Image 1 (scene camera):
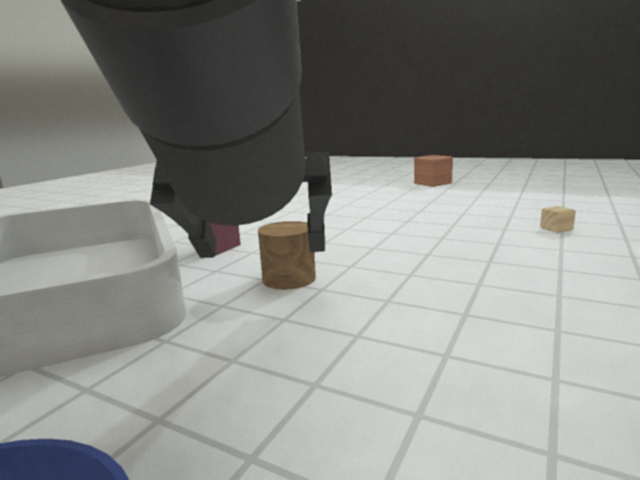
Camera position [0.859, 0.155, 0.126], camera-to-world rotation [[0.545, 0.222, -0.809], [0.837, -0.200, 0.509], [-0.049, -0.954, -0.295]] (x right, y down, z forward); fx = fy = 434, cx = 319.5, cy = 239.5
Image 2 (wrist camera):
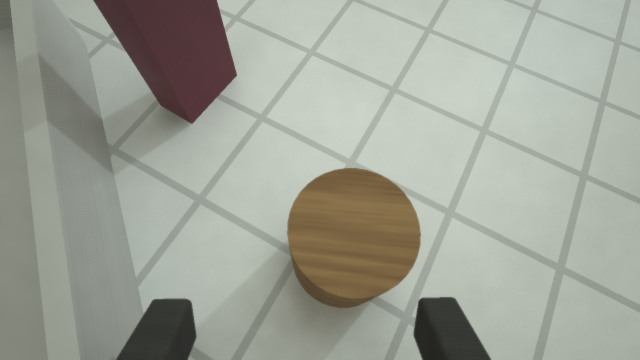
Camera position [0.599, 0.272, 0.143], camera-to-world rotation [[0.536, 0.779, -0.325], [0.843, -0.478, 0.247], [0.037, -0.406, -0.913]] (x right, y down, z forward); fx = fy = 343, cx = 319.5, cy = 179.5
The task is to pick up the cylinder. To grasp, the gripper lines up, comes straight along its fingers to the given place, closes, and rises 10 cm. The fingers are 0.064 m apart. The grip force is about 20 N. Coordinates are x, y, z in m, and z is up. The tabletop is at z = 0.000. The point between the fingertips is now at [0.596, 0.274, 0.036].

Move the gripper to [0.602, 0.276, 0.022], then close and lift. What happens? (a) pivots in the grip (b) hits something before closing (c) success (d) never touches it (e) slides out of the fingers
d

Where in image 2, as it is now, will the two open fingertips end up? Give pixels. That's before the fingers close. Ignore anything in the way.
[222, 333] and [420, 331]

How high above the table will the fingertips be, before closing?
0.022 m

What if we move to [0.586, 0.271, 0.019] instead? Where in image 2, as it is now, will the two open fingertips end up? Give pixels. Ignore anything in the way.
[190, 298] and [377, 297]

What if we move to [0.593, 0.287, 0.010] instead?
[247, 293] and [418, 293]
